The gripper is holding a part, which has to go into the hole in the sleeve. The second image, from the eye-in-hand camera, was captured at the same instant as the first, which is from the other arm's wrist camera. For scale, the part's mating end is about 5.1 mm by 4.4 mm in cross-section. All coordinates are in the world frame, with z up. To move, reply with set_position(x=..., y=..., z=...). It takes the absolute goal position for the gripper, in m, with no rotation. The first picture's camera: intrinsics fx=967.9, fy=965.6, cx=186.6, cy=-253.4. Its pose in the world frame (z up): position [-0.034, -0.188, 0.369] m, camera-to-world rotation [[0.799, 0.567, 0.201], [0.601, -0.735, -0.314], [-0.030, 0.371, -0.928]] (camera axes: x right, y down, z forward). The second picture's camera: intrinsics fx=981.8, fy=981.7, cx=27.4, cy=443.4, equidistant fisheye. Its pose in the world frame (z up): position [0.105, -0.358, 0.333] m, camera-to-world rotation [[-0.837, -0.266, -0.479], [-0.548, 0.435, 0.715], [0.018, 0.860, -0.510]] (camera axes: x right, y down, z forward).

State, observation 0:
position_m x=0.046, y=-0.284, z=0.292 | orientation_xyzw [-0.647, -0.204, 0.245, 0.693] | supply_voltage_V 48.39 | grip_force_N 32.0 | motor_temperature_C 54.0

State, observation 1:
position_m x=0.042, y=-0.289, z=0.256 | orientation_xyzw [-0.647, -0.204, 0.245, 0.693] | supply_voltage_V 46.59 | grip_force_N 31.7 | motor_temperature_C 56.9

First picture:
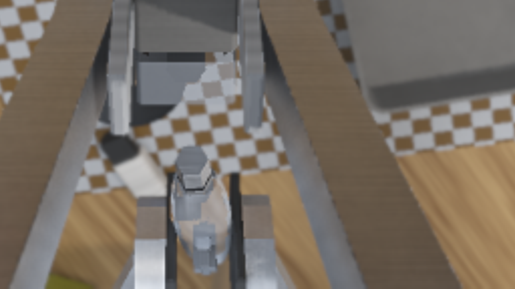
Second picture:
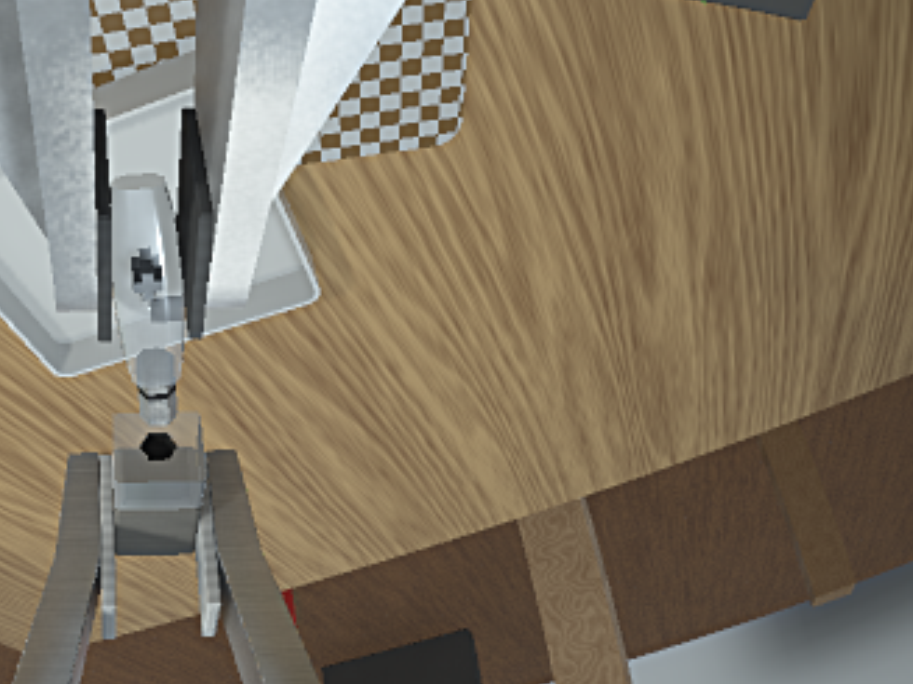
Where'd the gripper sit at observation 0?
x=0.046, y=-0.284, z=0.292
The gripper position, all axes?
x=0.042, y=-0.289, z=0.256
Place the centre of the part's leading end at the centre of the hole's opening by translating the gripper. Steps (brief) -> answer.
Now at x=0.042, y=-0.289, z=0.256
Move by x=-0.009, y=0.010, z=-0.003
x: 0.042 - 0.009 = 0.033
y: -0.289 + 0.010 = -0.279
z: 0.256 - 0.003 = 0.253
Final answer: set_position(x=0.033, y=-0.279, z=0.253)
